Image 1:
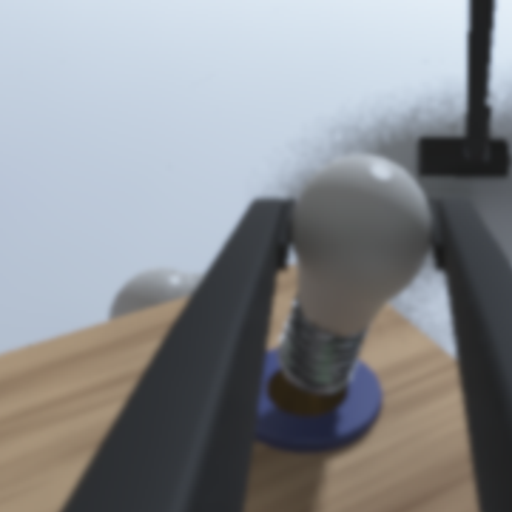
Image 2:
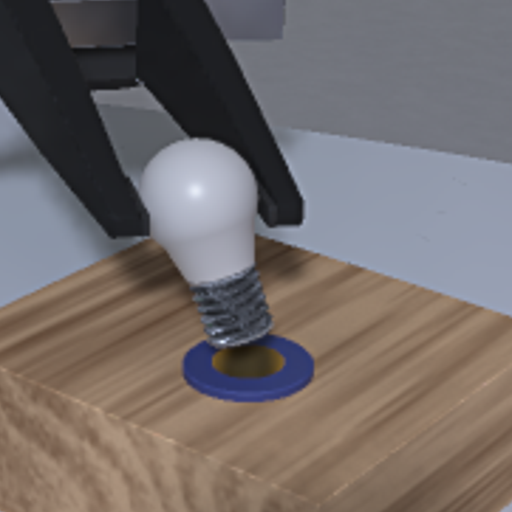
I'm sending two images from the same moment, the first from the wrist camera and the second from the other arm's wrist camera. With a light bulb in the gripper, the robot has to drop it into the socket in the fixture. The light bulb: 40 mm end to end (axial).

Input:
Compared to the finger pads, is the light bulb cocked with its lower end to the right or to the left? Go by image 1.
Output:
Left

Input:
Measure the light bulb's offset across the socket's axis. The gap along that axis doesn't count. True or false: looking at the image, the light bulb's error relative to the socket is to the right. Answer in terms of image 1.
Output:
True

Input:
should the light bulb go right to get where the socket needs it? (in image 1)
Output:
no

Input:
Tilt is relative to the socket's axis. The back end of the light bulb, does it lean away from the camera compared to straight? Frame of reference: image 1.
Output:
No

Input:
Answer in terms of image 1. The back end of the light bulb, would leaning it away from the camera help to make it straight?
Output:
Yes

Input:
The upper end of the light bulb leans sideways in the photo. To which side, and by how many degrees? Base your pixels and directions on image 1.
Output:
Right, 13°

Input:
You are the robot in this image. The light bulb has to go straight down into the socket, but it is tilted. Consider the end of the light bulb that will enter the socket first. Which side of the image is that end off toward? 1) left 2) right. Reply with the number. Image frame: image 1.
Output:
1
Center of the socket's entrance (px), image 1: (307, 388)
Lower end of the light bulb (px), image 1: (314, 361)
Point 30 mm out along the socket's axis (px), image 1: (315, 223)
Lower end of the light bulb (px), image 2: (241, 334)
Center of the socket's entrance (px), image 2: (248, 361)
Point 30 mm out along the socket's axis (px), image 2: (247, 222)
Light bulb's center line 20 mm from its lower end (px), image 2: (211, 241)
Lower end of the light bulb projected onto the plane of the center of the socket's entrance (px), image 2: (241, 359)
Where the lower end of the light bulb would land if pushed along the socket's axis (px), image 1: (313, 392)

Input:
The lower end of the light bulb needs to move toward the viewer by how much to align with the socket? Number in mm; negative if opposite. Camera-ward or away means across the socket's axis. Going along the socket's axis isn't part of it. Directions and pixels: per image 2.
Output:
0.6
